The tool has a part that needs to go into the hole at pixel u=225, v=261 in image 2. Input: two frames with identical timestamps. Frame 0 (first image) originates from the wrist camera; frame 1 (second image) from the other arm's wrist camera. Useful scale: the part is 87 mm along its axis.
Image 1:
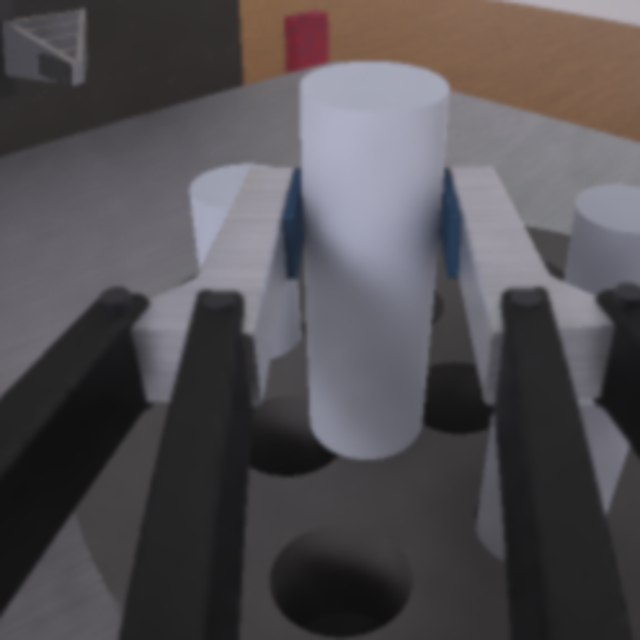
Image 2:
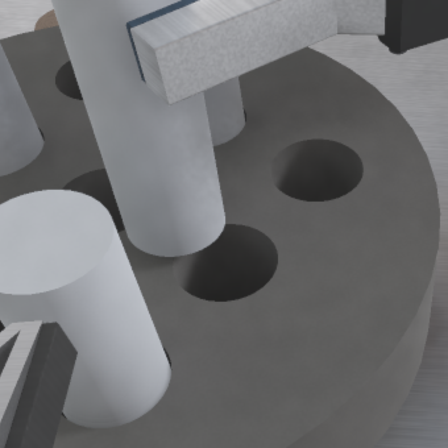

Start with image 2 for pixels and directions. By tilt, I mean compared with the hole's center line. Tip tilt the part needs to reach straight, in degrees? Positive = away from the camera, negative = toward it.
+2°
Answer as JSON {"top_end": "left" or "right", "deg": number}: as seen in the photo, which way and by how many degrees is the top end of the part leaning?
{"top_end": "right", "deg": 2}
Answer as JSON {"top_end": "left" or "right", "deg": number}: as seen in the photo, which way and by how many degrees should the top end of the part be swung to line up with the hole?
{"top_end": "left", "deg": 2}
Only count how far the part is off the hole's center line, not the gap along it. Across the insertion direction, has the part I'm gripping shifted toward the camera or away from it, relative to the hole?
It has shifted away from the camera.
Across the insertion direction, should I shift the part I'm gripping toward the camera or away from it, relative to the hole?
I should shift it toward the camera.
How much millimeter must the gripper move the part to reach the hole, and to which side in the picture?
10.5 mm to the right
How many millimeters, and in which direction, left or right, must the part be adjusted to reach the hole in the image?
10.5 mm, right
